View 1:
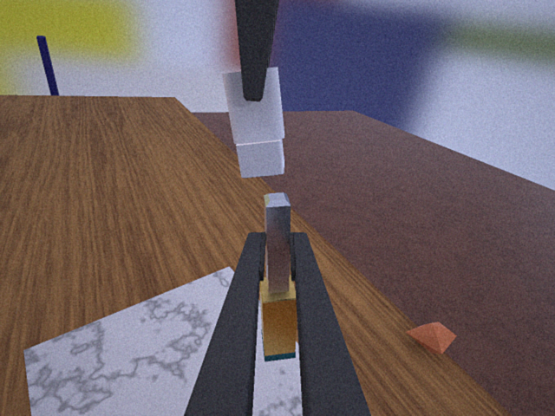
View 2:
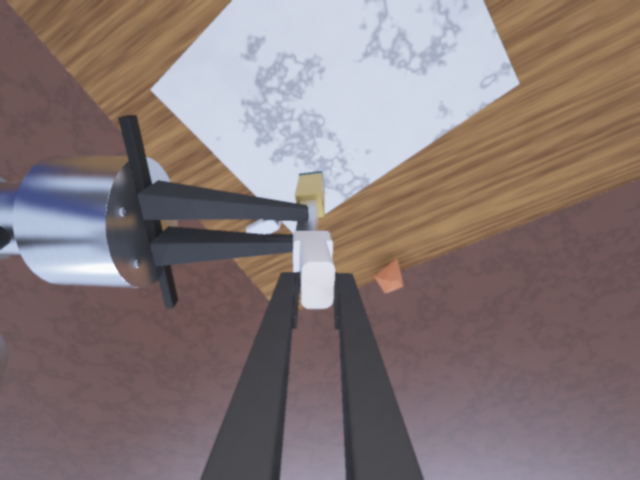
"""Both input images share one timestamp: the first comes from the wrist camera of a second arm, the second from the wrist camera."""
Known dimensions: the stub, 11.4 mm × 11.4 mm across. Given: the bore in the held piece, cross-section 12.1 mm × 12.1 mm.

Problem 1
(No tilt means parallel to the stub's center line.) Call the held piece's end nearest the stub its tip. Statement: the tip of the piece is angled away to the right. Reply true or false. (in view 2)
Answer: false
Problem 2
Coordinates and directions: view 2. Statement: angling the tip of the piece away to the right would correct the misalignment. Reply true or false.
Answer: true
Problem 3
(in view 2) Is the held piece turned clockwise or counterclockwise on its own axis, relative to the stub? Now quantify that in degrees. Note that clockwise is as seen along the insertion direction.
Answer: clockwise, 9.4°
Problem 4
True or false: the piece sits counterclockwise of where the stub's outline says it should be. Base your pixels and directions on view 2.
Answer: False.
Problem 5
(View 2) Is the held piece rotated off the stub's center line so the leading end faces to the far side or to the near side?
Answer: far side
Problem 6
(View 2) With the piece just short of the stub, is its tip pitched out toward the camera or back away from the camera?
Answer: Back away from the camera
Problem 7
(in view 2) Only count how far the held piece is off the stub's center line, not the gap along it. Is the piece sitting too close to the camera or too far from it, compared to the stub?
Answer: Too close
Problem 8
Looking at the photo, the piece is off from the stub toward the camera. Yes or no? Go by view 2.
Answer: Yes
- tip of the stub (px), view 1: [276, 196]
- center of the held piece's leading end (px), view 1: [264, 169]
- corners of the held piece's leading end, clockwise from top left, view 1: [246, 166], [284, 162], [283, 174], [241, 178]
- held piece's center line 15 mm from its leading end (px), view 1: [259, 137]
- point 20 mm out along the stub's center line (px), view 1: [276, 156]
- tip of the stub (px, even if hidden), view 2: [305, 245]
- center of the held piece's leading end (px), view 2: [311, 247]
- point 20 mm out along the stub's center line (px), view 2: [303, 264]
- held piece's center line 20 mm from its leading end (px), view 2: [313, 263]
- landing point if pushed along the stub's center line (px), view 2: [311, 236]
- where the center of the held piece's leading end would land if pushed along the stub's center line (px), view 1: [264, 193]
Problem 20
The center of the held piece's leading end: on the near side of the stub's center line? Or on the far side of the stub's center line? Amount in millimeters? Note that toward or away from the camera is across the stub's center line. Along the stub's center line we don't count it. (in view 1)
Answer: far side, 3.7 mm
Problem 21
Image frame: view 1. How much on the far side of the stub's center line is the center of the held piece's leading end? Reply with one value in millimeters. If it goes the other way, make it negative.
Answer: 3.7
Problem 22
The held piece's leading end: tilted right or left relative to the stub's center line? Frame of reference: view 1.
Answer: right
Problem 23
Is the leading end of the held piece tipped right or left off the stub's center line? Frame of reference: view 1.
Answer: right
